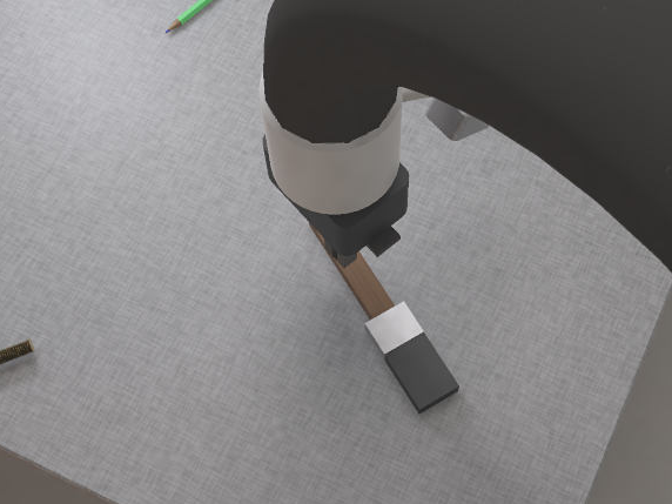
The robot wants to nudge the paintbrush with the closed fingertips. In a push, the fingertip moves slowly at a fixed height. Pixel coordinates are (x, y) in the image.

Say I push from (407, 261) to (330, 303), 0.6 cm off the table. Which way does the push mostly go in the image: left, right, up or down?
left

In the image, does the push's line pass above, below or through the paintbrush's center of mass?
Above it

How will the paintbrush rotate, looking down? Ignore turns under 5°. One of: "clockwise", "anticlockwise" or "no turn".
anticlockwise
